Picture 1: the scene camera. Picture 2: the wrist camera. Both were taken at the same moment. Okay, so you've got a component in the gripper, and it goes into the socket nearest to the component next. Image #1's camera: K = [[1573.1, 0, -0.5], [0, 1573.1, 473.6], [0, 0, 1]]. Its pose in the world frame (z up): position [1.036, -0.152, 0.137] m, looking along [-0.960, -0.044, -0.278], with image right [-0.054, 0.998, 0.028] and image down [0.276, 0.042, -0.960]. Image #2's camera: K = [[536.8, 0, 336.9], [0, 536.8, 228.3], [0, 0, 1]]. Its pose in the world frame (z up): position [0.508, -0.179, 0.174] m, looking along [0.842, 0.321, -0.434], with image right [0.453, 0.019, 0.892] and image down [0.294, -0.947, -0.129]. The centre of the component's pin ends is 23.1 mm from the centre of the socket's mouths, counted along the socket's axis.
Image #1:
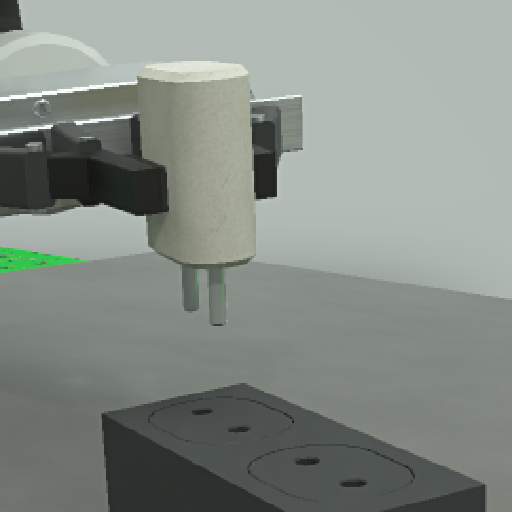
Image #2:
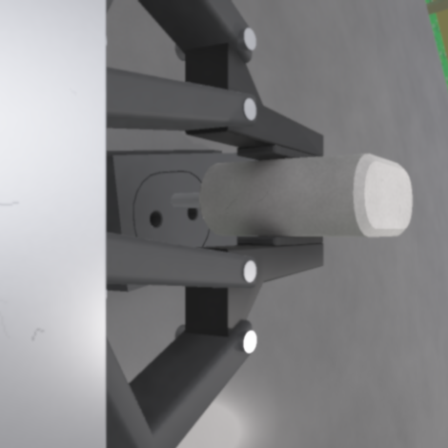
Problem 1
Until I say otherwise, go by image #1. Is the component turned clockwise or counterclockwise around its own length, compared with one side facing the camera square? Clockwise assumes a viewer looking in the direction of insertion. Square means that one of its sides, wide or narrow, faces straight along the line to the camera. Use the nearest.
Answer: counterclockwise

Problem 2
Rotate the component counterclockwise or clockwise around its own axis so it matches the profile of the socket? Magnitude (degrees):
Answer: counterclockwise, 8°

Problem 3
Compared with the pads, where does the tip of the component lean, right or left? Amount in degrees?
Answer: 0°

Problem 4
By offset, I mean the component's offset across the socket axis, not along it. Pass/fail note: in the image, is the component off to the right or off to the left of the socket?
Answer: Off to the left

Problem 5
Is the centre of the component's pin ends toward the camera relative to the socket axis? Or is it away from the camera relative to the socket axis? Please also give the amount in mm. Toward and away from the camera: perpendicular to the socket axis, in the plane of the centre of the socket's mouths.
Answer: away, 16.8 mm

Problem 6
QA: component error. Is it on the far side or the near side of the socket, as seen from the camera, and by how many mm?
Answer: Far side, 16.8 mm
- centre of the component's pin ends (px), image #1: [204, 317]
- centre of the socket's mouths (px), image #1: [219, 419]
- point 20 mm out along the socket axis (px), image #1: [215, 344]
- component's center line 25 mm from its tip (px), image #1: [199, 222]
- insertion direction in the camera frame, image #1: [0.09, 0.94, 0.32]
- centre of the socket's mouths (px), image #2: [175, 215]
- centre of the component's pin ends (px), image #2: [196, 202]
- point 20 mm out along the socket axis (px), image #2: [221, 215]
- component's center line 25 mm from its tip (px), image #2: [264, 200]
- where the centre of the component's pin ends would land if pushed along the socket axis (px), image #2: [140, 203]
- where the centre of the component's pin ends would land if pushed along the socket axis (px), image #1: [209, 401]
